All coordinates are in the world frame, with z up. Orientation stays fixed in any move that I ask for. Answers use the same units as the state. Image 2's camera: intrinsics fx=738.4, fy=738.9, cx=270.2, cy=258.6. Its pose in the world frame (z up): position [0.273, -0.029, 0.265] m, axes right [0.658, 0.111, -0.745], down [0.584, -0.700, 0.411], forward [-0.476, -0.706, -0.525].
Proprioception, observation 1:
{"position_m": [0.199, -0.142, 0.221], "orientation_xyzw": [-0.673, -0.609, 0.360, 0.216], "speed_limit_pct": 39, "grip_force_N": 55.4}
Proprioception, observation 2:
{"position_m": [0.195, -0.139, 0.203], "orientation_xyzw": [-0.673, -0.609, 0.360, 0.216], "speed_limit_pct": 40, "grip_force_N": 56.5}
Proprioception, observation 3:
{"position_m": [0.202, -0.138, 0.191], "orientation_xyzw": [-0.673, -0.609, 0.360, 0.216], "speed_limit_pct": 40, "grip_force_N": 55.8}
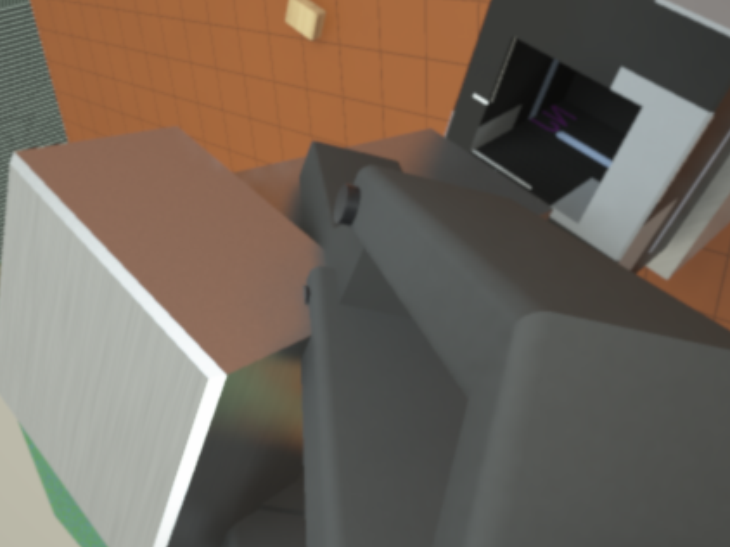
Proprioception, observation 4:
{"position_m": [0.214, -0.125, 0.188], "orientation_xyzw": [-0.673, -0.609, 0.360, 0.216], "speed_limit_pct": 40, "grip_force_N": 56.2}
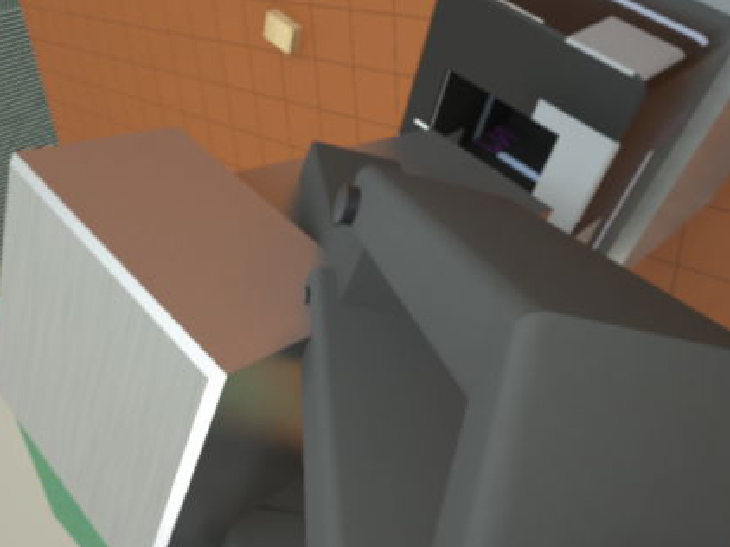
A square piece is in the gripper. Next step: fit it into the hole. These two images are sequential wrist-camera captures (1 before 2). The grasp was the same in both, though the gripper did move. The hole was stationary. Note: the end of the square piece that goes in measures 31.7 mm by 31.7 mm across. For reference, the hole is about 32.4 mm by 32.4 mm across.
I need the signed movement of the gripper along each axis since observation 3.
[0.012, 0.013, -0.003]
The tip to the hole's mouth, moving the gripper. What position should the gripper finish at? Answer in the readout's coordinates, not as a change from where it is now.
[0.200, -0.125, 0.162]
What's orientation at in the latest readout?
[-0.673, -0.609, 0.360, 0.216]
